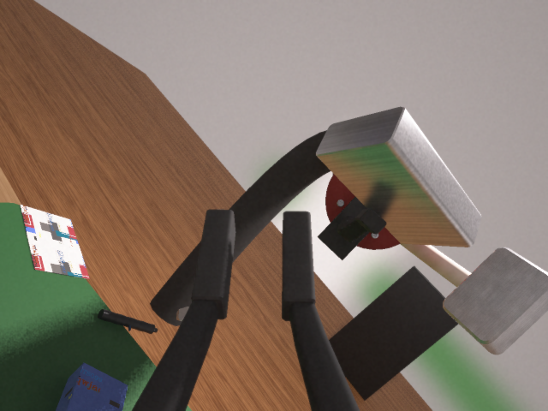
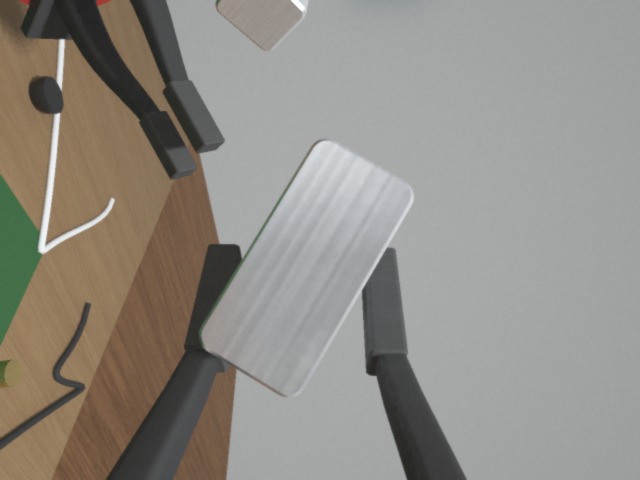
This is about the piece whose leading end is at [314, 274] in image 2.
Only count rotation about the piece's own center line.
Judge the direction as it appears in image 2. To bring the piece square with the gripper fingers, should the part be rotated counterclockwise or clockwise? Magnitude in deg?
counterclockwise, 30°
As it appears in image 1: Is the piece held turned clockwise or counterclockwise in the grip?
counterclockwise
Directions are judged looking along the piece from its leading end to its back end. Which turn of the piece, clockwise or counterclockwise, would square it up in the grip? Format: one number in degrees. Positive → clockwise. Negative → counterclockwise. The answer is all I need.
30
